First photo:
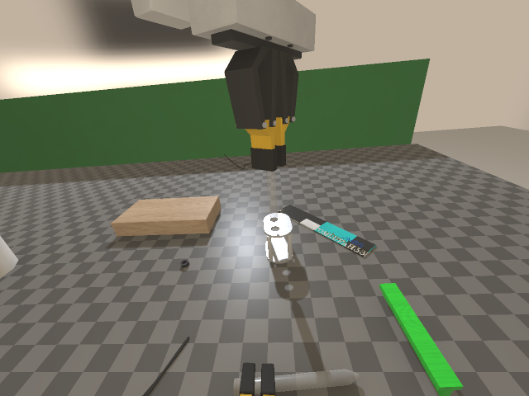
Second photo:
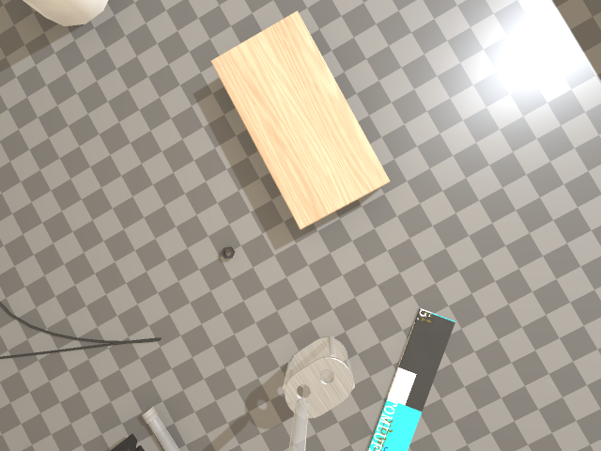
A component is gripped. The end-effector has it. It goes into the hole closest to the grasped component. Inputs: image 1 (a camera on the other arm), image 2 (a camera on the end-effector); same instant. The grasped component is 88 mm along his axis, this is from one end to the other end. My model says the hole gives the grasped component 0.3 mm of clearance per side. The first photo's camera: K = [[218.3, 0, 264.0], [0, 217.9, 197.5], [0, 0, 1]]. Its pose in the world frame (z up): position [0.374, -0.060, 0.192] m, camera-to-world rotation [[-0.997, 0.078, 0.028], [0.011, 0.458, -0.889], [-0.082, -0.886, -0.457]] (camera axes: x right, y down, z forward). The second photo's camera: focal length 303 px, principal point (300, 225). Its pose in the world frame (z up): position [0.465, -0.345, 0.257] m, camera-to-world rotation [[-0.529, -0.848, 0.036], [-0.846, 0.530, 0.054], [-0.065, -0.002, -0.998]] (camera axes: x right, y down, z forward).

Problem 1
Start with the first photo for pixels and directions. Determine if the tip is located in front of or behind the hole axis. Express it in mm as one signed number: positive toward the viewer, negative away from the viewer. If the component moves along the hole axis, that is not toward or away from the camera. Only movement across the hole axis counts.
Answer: 0
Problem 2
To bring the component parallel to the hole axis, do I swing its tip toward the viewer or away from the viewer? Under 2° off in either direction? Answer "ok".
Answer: ok
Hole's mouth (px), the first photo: (275, 228)
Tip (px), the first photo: (274, 222)
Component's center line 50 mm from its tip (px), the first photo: (271, 183)
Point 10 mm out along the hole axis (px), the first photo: (274, 221)
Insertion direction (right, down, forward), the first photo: [0.08, 0.89, 0.46]
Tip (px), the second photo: (302, 398)
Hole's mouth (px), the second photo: (303, 391)
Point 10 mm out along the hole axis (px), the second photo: (302, 399)
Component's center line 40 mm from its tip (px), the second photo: (298, 440)
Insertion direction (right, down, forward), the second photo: [0.06, 0.00, 1.00]
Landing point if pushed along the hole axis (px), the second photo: (303, 391)
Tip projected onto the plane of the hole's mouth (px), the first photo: (275, 228)
